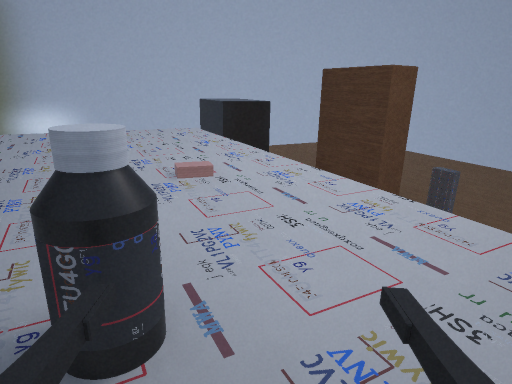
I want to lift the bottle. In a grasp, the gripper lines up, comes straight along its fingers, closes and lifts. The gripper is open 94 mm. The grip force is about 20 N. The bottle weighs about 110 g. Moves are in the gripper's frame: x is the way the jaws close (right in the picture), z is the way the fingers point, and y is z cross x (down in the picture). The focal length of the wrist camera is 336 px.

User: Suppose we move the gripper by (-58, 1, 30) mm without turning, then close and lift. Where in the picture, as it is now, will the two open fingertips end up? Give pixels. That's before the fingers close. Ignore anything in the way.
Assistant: (10, 252) and (225, 255)

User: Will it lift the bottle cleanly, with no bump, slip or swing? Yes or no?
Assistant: Yes

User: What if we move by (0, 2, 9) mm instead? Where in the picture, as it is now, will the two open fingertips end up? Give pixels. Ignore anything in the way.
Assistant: (126, 283) and (371, 286)

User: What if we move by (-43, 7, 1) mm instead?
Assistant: (1, 304) and (260, 306)
